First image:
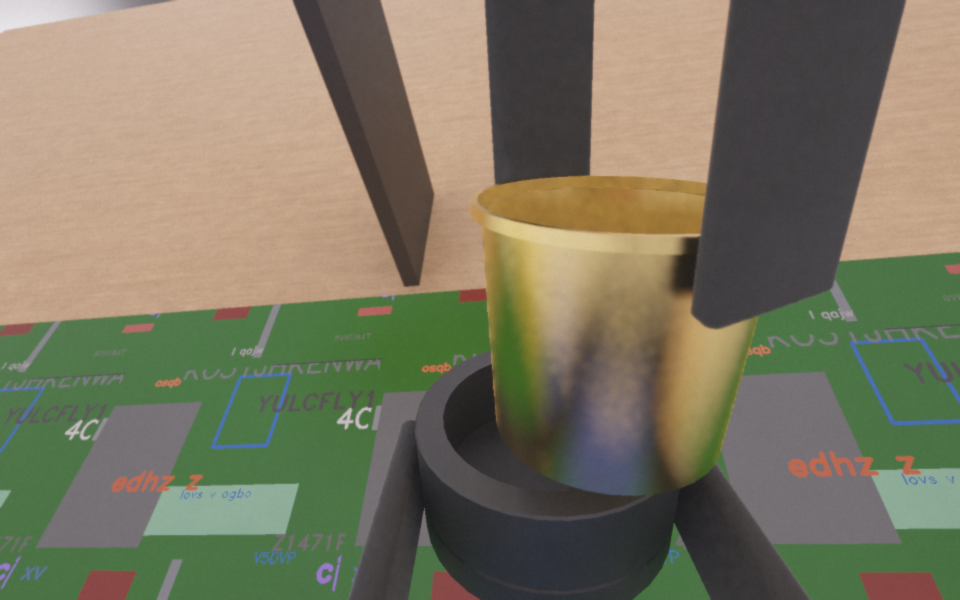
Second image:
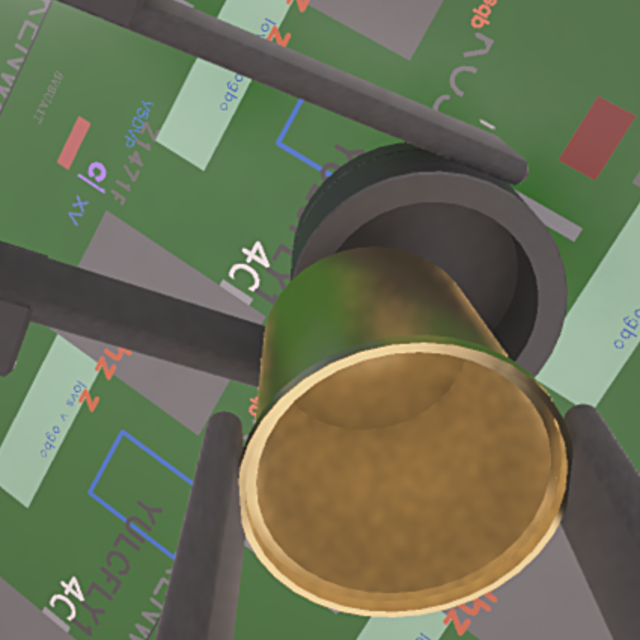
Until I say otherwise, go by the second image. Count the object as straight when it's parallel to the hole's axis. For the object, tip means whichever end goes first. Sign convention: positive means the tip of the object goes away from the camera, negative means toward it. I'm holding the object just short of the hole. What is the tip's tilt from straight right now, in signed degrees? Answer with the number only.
-5

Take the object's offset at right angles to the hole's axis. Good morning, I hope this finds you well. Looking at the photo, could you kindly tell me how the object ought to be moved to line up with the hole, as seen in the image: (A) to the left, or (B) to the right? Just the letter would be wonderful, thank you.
B

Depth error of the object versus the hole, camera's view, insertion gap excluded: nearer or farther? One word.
farther

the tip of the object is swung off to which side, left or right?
left

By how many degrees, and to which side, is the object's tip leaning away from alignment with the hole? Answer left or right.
3 degrees, left

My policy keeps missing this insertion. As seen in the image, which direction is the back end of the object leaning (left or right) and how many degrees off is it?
Right, 3 degrees
